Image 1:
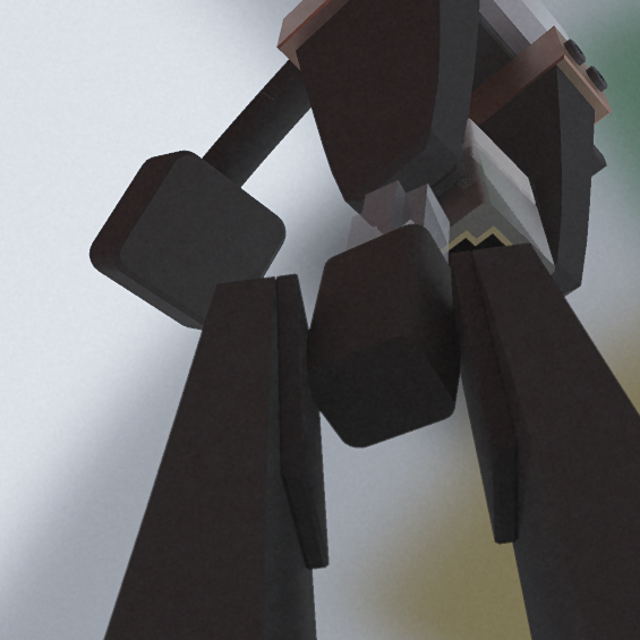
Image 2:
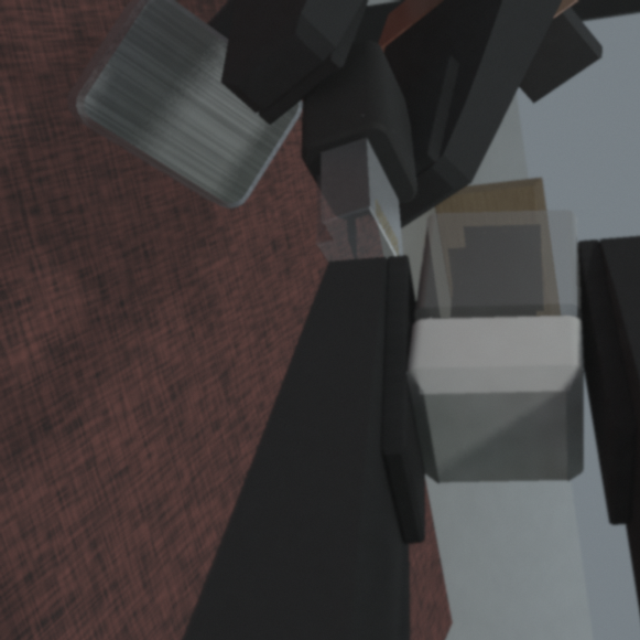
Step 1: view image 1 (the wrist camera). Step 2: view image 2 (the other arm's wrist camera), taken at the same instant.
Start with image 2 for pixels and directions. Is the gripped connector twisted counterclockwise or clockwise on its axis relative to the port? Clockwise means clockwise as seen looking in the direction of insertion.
clockwise
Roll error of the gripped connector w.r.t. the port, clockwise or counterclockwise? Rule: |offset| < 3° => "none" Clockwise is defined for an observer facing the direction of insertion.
clockwise
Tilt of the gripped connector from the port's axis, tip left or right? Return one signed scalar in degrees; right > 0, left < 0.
9
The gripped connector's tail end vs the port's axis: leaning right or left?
left
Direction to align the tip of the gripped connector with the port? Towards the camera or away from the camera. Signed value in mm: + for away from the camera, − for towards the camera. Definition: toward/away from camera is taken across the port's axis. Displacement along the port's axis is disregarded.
-4.4
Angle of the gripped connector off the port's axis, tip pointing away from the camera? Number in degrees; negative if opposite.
1
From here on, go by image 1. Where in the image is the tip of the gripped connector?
(401, 218)
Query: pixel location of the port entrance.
(475, 270)
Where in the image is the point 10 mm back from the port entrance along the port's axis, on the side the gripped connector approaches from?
(484, 312)
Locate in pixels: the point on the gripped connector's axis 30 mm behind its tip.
(384, 351)
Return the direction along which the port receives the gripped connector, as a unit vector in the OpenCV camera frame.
[-0.06, -0.66, 0.75]
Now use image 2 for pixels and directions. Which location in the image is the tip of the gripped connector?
(364, 247)
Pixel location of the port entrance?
(505, 270)
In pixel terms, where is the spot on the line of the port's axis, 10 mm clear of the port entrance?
(507, 220)
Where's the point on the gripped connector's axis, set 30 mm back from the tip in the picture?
(358, 114)
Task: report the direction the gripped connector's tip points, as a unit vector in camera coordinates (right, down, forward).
[0.15, 0.72, -0.68]
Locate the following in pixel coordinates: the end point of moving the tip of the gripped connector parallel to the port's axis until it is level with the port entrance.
(357, 279)
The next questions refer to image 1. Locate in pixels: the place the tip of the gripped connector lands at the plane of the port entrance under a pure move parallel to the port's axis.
(398, 193)
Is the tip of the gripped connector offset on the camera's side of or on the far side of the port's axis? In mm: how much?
camera's side, 16.0 mm
